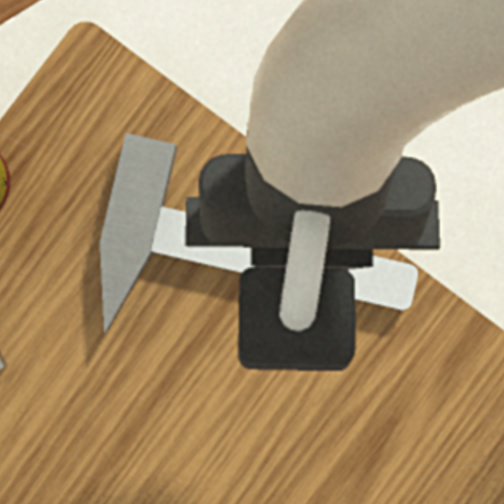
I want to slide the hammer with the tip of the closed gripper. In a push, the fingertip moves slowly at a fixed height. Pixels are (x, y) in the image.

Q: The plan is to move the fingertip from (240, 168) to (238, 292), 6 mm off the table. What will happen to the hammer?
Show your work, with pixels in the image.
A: In the image, it goes mostly down.
The center of mass is at (146, 220).
The push's line passes right of the center of mass.
Pushing down, right of the center of mass, turns it clockwise.
Answer: It slides, and turns clockwise by about 35° (seen from above).
